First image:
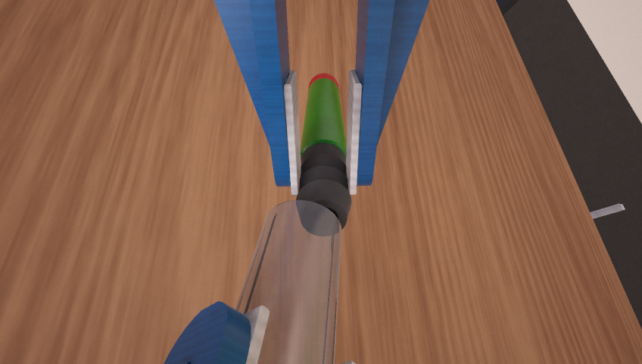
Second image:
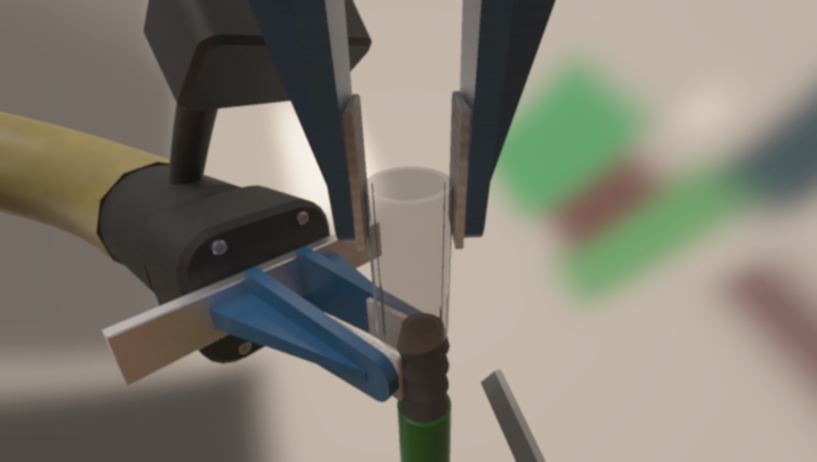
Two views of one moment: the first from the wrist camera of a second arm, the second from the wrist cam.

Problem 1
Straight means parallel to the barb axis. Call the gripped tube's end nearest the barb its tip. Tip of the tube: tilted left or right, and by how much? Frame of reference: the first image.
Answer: Right by 5°

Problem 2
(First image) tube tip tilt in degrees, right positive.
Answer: 5

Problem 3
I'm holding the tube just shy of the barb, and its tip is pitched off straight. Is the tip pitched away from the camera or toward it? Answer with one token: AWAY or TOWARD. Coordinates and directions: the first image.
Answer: TOWARD

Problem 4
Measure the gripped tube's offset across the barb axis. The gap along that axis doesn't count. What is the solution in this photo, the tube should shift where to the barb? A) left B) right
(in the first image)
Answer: B

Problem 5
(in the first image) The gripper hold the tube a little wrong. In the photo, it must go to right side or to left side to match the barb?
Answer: Right side

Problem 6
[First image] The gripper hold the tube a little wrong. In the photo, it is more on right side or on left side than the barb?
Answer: Left side

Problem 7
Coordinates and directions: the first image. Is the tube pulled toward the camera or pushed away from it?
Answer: pushed

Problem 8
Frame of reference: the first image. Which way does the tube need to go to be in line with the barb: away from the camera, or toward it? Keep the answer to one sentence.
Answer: It needs to go toward the camera.
